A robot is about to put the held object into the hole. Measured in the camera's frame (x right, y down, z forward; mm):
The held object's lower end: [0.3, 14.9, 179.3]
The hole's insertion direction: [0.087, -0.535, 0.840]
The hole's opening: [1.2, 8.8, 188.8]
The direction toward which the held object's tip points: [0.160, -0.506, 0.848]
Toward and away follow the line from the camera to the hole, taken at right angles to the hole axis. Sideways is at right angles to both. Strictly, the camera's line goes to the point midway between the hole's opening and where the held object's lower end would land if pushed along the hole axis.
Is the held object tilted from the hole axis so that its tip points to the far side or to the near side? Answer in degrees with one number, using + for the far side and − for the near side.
1

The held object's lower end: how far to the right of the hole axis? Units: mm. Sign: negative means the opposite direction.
0.2

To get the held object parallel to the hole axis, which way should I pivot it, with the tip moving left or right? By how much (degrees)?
Left, 4 degrees
